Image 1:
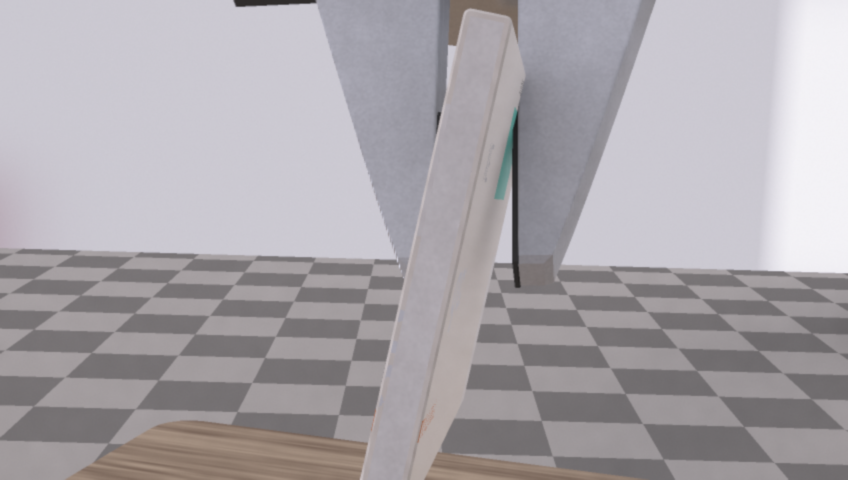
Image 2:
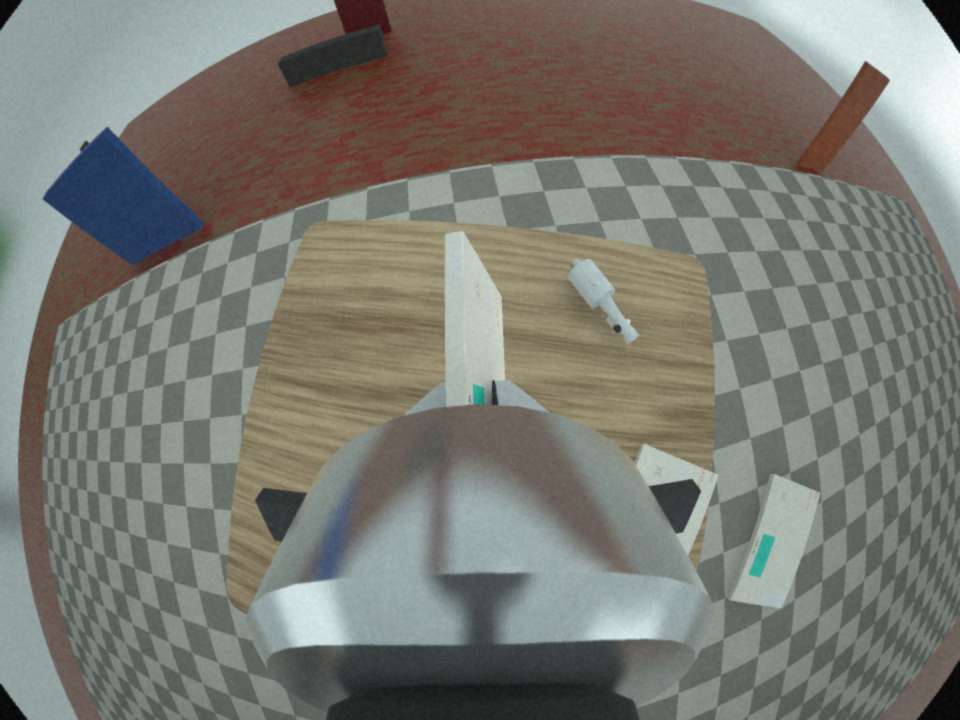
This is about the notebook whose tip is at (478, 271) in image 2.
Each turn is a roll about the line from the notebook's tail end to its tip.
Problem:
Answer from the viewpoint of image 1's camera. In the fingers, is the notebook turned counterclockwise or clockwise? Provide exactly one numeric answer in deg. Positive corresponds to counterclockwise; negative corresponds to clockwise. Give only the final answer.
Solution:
-14
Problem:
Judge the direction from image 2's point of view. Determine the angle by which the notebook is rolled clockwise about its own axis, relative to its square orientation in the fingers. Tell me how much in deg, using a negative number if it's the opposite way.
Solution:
-14
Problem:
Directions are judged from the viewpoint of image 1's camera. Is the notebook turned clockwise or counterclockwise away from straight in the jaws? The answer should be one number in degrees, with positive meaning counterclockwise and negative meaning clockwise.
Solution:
-14
